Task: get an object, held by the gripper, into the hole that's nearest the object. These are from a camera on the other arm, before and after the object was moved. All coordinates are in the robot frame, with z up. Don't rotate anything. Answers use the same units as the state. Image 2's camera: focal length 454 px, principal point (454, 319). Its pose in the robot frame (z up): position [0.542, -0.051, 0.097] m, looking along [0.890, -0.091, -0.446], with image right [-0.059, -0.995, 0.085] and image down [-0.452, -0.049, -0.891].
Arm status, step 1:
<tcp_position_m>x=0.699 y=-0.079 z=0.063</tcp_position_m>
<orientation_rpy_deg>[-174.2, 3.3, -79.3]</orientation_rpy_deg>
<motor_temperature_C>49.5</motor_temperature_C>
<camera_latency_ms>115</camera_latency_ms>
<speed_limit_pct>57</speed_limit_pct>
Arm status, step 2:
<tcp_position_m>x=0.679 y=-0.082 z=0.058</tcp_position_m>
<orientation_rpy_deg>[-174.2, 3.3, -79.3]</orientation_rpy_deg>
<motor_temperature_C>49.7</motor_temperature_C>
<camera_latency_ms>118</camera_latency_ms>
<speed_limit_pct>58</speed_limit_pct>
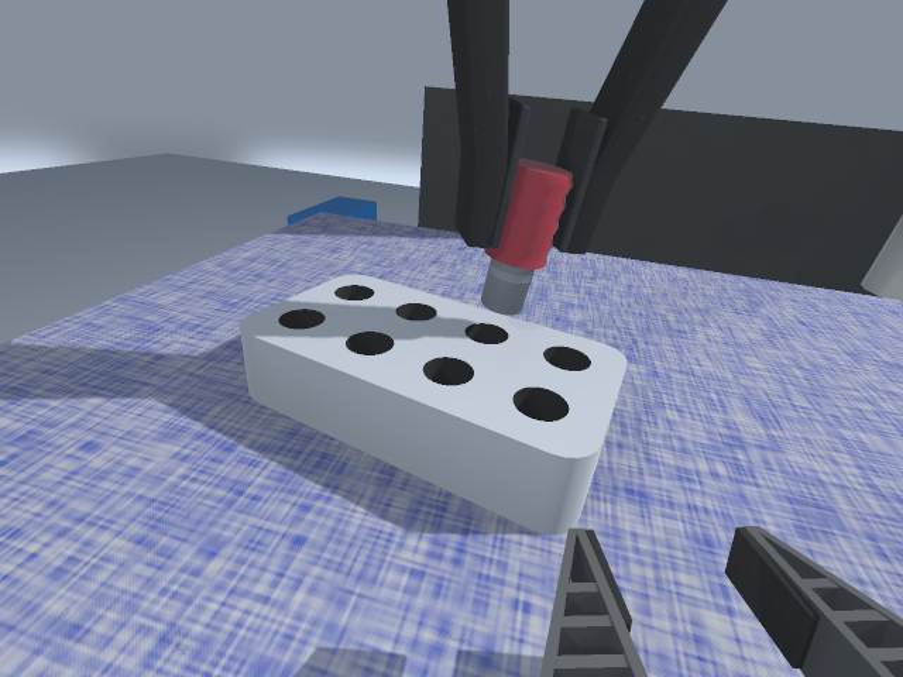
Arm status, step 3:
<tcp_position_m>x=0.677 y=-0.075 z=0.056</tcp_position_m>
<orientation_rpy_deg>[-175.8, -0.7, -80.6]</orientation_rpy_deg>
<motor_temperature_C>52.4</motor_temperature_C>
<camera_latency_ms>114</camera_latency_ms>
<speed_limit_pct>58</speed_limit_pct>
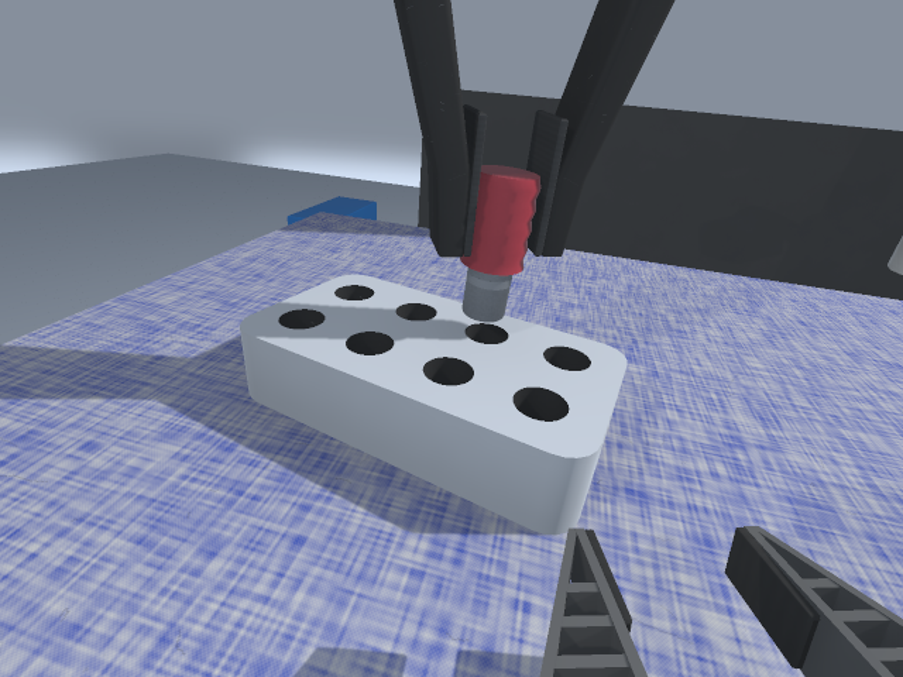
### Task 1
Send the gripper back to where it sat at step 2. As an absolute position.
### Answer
x=0.679 y=-0.082 z=0.058
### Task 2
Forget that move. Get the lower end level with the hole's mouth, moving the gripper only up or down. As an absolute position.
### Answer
x=0.677 y=-0.075 z=0.049
